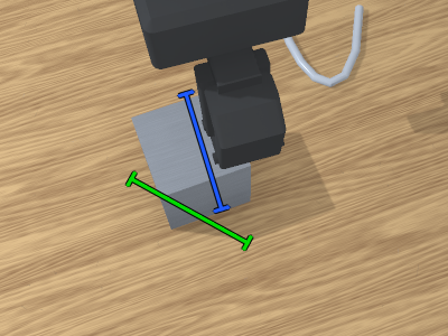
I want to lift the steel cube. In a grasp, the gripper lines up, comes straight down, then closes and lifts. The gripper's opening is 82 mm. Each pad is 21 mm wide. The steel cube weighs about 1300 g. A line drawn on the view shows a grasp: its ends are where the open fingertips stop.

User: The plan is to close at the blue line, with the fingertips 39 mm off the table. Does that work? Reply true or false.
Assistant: true
